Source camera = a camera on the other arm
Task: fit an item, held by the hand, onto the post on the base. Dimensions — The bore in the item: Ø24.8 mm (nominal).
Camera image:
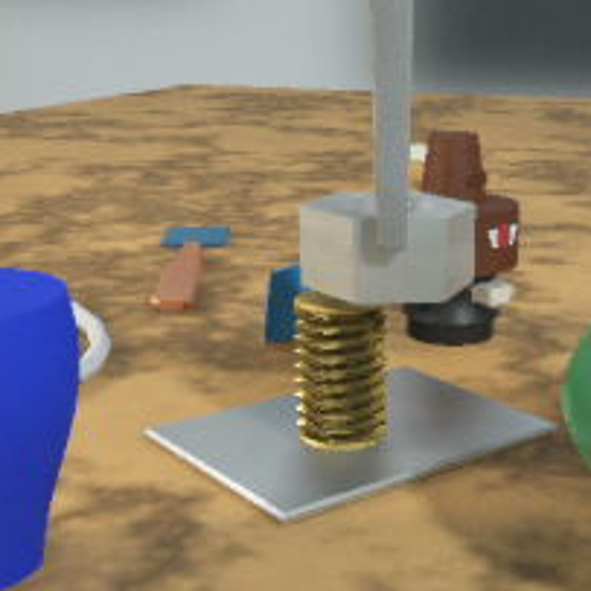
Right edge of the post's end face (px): (383, 297)
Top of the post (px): (340, 297)

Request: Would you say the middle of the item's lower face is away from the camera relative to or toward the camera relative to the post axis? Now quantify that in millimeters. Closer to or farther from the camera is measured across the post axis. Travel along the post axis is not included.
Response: Unclear from this view: somewhere between 4.0 mm toward and 9.0 mm away. A closer look or another angle would help.

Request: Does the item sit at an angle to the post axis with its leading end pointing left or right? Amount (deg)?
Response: 0°
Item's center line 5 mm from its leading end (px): (388, 265)
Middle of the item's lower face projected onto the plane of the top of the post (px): (388, 295)
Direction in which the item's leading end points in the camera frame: [-0.03, 0.94, 0.34]

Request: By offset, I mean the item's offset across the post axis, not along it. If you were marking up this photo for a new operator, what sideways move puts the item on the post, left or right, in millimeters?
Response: Left, 12.4 mm

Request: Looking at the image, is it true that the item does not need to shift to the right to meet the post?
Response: Yes
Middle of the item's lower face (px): (388, 284)
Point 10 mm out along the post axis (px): (339, 258)
